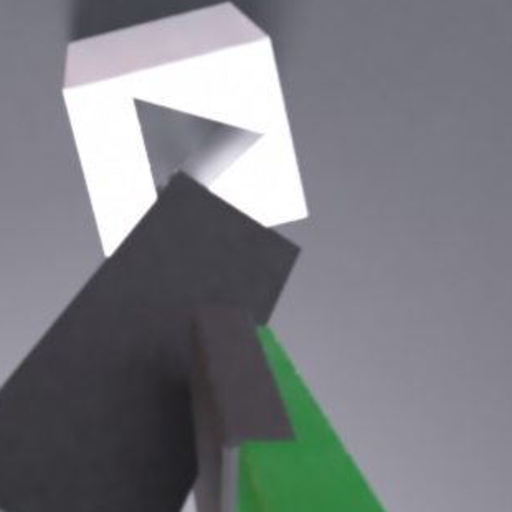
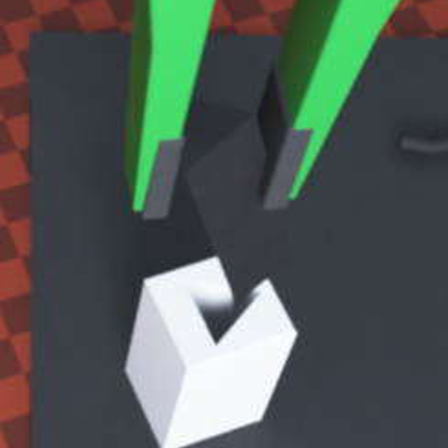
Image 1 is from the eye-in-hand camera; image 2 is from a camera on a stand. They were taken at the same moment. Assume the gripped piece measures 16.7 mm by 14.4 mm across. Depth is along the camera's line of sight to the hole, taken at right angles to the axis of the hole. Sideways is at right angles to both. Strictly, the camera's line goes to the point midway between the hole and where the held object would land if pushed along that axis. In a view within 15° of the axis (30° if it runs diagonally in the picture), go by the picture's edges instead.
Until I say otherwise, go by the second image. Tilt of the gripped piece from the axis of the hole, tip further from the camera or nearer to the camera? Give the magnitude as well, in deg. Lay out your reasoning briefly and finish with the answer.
Tip at (250, 266)
50 mm back along its center line: (219, 176)
If it were straight, that would be at (290, 145)
The difference has a component of 43.9 px nearer to the camera
At about 4.29 px/mm, that's 43.9 / 4.29 = 10.2 mm
Its rear end leans asin(10.2 / 50) = 12° that way, so its tip points further from the camera
Answer: 12° further
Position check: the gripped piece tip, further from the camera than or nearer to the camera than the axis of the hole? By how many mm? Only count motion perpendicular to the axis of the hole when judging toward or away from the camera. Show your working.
Tip at (250, 266), hole at (220, 305)
Gap along the axis ≈ 28.4 mm
Pushed straight in, it lands at (231, 322)
Its miss has a component of 12.8 px nearer to the camera
Scale that way ≈ 3.72 px/mm
Offset = 12.8 / 3.72 = 3.4 mm
Answer: 3.4 mm nearer
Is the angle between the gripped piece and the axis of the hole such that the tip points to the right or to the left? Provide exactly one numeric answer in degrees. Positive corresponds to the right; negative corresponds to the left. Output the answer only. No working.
13
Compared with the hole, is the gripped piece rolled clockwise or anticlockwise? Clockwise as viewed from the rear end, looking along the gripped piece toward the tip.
Clockwise
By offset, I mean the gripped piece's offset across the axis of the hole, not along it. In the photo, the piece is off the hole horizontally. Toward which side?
The right side
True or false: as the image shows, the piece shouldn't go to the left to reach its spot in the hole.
False
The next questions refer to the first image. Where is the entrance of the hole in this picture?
(187, 153)
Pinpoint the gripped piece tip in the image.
(219, 241)
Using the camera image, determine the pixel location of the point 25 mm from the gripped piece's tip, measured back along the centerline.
(168, 321)
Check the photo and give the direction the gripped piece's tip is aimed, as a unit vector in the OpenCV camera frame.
[0.29, -0.35, 0.89]
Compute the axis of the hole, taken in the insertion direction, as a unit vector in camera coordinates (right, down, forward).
[0.00, -0.28, 0.96]
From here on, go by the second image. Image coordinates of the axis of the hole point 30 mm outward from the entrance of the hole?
(239, 244)
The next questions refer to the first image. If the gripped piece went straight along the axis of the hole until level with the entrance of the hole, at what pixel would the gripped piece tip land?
(199, 188)
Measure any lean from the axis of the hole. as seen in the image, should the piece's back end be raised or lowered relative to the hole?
it should be raised.
